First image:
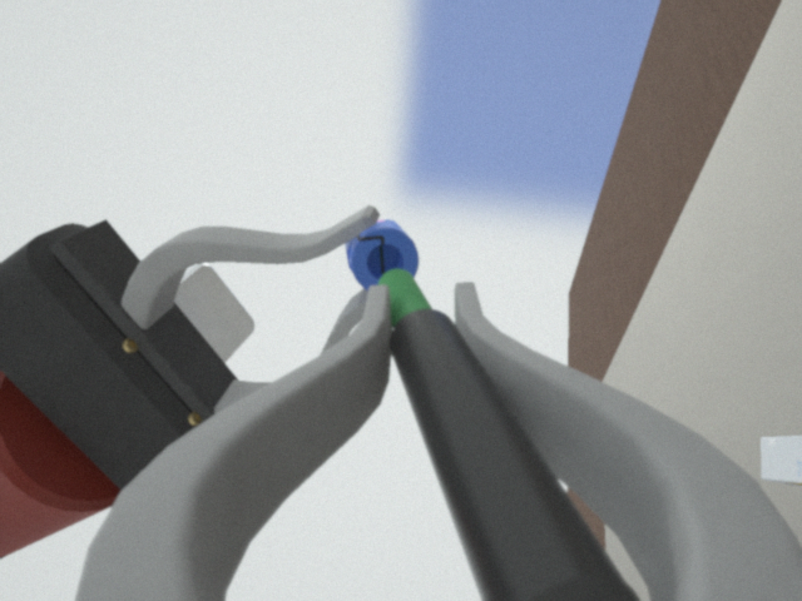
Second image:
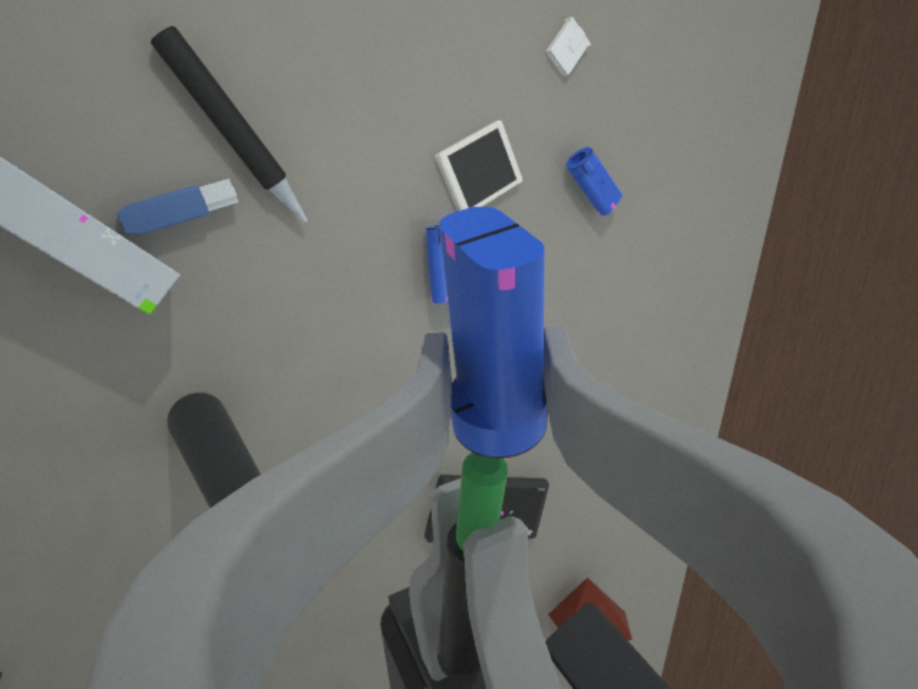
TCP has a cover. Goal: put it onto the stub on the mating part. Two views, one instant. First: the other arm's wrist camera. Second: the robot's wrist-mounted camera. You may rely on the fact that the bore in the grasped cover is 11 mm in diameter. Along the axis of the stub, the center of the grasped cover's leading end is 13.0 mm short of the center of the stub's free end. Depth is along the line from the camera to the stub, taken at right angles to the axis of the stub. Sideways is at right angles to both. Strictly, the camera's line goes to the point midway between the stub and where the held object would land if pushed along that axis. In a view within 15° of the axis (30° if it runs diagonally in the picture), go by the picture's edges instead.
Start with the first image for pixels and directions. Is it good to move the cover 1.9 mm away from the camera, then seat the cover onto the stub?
No. Tilt the cover's tail end 8° toward the camera, pivoting on its leading end. Then make that move, and slide it straight on.
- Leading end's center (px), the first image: [385, 262]
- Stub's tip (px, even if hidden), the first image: [395, 284]
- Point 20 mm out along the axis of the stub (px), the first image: [383, 260]
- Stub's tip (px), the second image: [485, 462]
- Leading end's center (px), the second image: [499, 421]
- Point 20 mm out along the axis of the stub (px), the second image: [493, 399]
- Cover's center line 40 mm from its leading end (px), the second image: [490, 262]
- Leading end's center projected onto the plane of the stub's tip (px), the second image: [493, 461]
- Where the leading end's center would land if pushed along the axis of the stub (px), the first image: [393, 278]
